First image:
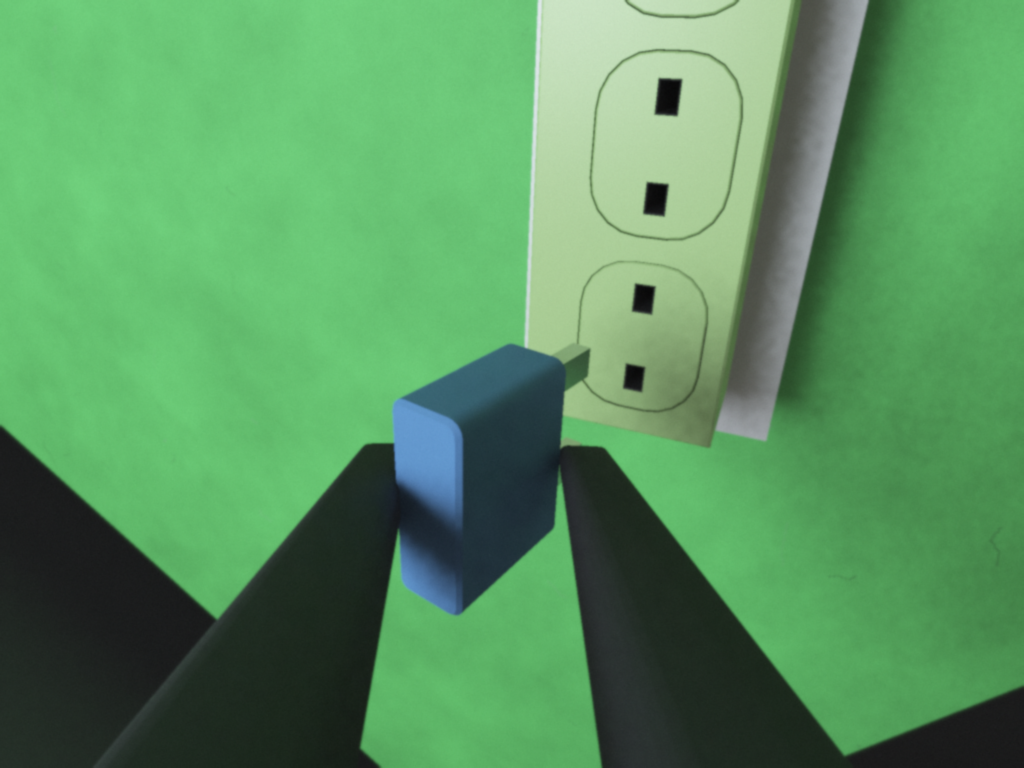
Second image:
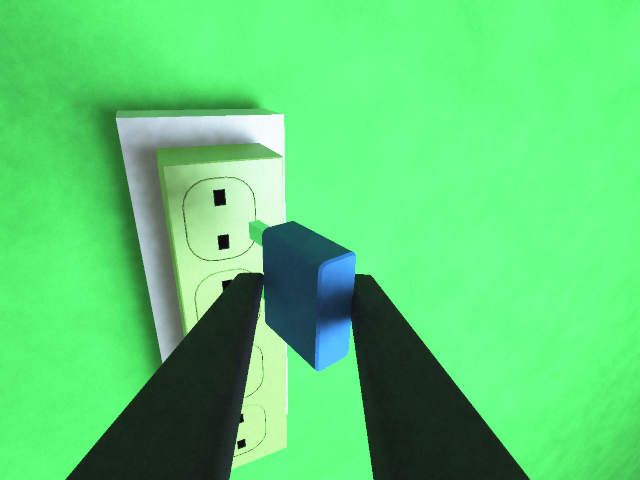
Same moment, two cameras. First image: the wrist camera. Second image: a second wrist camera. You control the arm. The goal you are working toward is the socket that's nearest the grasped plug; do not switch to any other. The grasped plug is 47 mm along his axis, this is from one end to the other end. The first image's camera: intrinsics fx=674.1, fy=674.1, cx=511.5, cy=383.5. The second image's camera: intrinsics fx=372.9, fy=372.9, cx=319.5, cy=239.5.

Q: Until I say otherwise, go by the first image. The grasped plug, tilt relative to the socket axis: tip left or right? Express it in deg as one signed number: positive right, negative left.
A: 14
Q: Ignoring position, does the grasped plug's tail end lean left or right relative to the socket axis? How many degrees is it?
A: left, 14 degrees
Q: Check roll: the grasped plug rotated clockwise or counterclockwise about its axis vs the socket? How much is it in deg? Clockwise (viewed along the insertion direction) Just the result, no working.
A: 0 degrees
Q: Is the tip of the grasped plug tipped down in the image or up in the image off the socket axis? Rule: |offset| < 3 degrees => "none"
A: none
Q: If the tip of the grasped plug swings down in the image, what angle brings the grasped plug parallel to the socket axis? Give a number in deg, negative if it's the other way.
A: -1
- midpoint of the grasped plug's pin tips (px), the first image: [577, 406]
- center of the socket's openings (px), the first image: [638, 339]
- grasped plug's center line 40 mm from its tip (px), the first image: [452, 495]
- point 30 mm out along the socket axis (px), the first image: [607, 387]
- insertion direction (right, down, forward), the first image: [0.38, -0.41, 0.83]
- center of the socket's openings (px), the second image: [221, 220]
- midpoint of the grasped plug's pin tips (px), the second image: [254, 255]
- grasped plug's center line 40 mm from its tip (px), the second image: [322, 304]
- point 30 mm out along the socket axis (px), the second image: [238, 246]
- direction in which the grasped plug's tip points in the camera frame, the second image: [-0.63, -0.34, 0.70]
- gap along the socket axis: 41 mm
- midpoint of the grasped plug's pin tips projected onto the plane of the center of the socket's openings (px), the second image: [229, 219]
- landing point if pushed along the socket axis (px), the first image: [625, 337]
